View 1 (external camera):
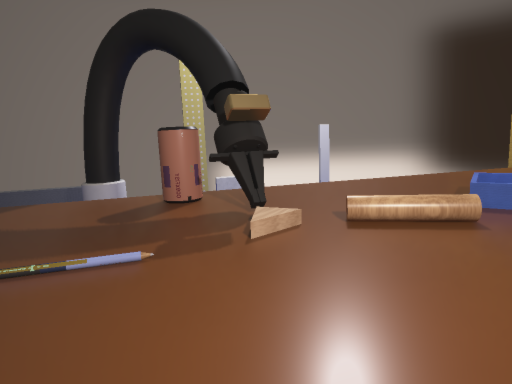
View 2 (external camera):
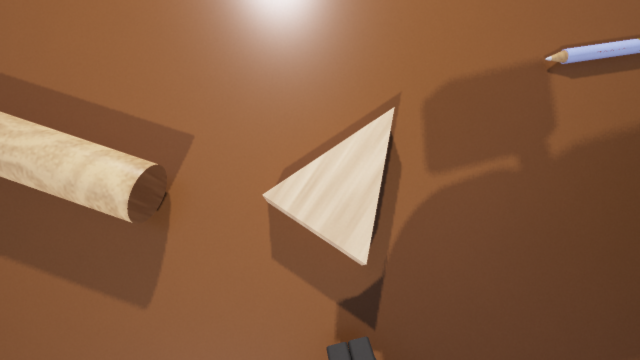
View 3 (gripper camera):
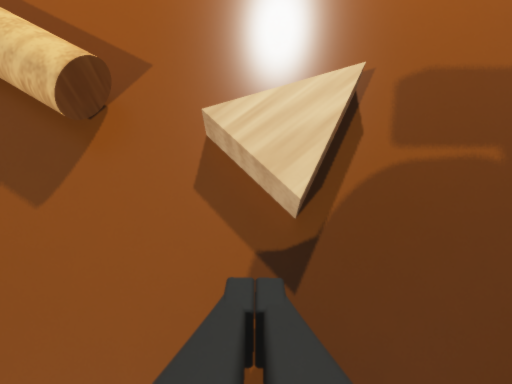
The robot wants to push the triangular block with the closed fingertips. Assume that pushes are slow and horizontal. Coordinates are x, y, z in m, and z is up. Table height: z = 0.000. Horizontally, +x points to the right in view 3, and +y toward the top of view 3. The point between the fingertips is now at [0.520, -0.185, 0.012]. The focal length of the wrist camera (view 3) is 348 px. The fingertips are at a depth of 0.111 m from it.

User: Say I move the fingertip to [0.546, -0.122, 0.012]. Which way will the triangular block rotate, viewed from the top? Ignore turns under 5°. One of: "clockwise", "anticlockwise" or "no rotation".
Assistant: anticlockwise
